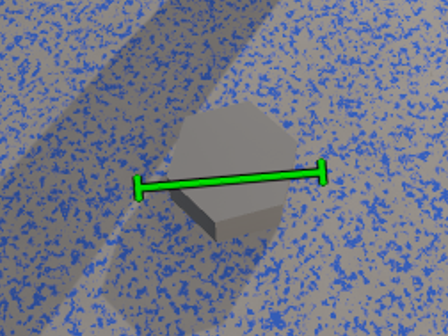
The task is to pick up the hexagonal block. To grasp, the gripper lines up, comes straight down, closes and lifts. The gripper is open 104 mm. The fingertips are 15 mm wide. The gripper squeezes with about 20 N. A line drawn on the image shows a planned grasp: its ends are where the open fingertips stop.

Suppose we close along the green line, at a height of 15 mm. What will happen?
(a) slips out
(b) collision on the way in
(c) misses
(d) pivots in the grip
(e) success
e
